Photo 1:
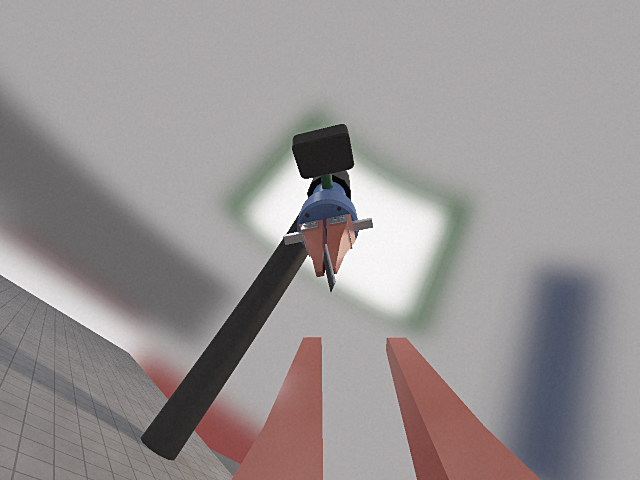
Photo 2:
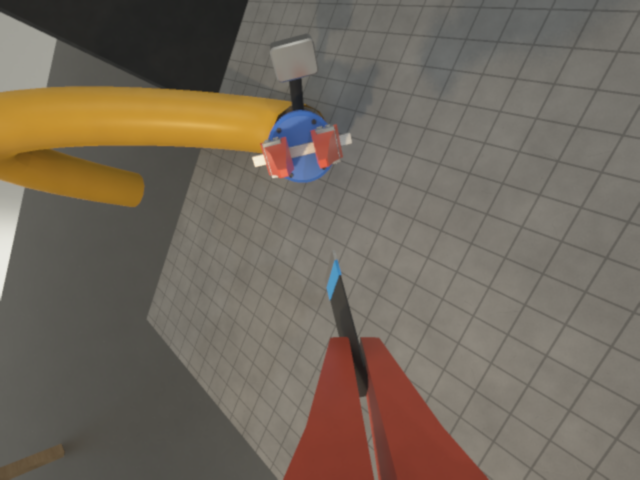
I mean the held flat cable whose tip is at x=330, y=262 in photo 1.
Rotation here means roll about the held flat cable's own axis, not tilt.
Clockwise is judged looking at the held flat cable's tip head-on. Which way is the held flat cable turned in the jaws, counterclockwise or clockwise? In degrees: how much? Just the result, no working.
4.8° counterclockwise
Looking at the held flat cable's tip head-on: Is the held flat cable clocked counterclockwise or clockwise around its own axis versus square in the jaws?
counterclockwise
